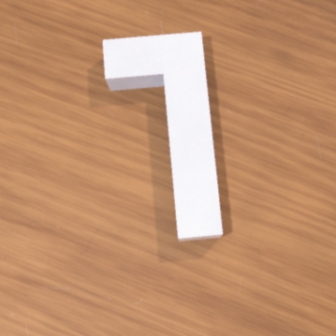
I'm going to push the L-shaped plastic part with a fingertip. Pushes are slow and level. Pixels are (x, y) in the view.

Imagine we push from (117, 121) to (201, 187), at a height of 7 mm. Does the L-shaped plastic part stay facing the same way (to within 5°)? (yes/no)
no
